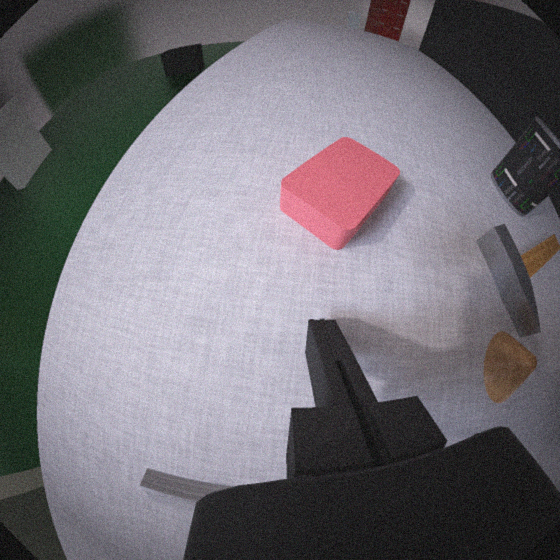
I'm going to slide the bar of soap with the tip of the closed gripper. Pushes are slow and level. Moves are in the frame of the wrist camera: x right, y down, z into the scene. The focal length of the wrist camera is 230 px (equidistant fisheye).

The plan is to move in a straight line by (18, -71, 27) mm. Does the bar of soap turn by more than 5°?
No.

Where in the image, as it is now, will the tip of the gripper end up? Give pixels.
(340, 209)

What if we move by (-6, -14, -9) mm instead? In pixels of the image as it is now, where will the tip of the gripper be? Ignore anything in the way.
(310, 310)

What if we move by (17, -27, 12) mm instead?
(346, 280)

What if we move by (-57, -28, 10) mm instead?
(209, 279)
